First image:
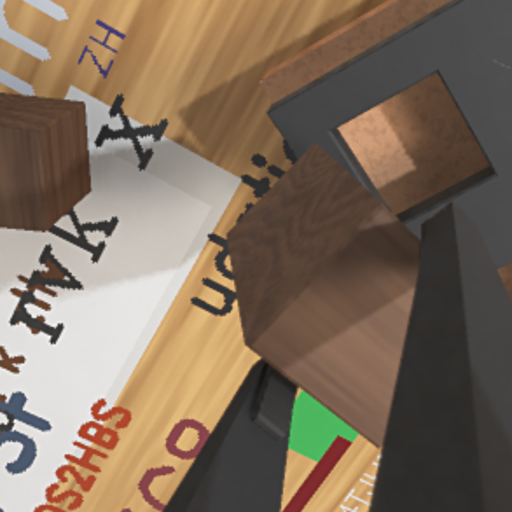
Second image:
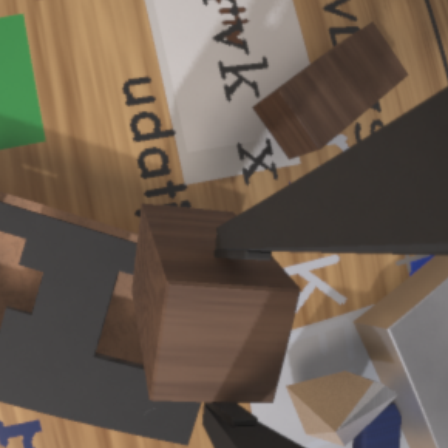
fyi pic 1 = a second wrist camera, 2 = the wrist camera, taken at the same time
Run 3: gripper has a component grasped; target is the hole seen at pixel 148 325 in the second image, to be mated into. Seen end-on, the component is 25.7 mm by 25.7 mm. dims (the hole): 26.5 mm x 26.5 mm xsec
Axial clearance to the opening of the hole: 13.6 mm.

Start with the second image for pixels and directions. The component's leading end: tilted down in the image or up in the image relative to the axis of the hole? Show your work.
Leading end at [181, 251]
50 mm back along its center line: [218, 333]
If it were straight, that would be at [248, 252]
The difference has a component of 81.4 px down in the image
At about 5.05 px/mm, that's 81.4 / 5.05 = 16.1 mm
Its tail end leans asin(16.1 / 50) = 19° that way, so its leading end points up in the image
Final answer: up

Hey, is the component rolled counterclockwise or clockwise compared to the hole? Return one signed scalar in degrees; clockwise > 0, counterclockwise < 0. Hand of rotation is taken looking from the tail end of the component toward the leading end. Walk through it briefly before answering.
Across its leading end, its midline runs from [138, 247] to [223, 254]
Matched to the hole, that would run from [140, 238] to [221, 263]
So it's rolled about 13° counterclockwise
Final answer: -13

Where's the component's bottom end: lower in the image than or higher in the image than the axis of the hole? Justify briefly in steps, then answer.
Leading end at [181, 251], hole at [148, 325]
Gap along the axis ≈ 13.6 mm
Pushed straight in, it lands at [170, 250]
Its miss has a component of 74.1 px up in the image
Scale that way ≈ 3.27 px/mm
Offset = 74.1 / 3.27 = 22.7 mm
Final answer: higher

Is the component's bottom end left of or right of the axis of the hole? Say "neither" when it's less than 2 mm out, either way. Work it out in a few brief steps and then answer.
Leading end at [181, 251], hole at [148, 325]
Gap along the axis ≈ 13.6 mm
Pushed straight in, it lands at [170, 250]
Its miss has a component of 21.1 px right
Scale that way ≈ 3.2 px/mm
Offset = 21.1 / 3.2 = 6.6 mm
Final answer: right

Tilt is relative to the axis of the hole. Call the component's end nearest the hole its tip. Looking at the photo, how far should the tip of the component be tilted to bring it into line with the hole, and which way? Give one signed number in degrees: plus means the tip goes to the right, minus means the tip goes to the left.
-6°

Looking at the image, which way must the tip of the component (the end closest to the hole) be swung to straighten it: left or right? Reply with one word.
left
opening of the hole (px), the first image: [413, 153]
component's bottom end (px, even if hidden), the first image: [315, 228]
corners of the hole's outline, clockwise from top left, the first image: [330, 132], [437, 72], [495, 174], [392, 228]
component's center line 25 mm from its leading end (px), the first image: [338, 264]
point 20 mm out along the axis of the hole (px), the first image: [412, 187]
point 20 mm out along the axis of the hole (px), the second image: [164, 335]
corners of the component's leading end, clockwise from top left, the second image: [143, 204], [230, 213], [217, 293], [133, 288]
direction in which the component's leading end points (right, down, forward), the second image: [-0.09, -0.29, 0.95]
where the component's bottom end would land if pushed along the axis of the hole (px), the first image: [324, 202]

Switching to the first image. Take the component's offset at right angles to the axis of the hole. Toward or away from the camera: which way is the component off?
Away from the camera

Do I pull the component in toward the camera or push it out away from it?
Pull it in toward the camera, 15.7 mm.
